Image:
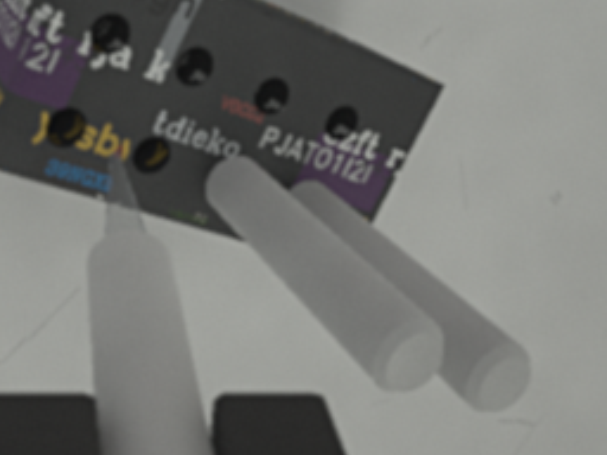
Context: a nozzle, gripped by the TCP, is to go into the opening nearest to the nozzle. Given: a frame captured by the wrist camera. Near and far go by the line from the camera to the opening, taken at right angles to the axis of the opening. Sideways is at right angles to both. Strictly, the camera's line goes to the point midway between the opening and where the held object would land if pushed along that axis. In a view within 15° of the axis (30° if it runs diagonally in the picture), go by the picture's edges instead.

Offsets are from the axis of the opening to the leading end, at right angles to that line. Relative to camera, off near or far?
Far

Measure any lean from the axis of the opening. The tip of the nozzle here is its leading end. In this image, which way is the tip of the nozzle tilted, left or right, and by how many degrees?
Right, 17 degrees

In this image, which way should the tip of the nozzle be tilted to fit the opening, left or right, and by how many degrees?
Left, 17 degrees

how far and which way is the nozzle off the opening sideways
3.2 mm right

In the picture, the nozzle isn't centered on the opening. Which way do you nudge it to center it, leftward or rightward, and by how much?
Leftward, 3.2 mm
